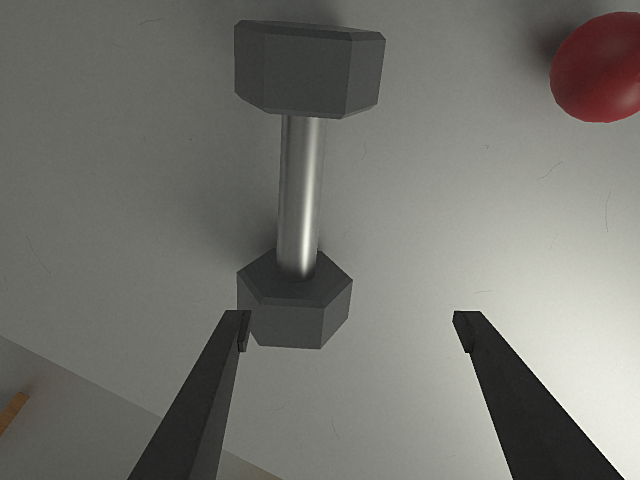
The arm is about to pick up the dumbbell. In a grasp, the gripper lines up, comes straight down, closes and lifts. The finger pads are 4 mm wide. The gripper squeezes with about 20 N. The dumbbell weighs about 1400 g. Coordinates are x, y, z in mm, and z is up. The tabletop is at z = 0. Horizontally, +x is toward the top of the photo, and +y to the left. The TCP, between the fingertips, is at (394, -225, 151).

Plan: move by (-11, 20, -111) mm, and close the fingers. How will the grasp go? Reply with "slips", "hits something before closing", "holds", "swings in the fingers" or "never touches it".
slips
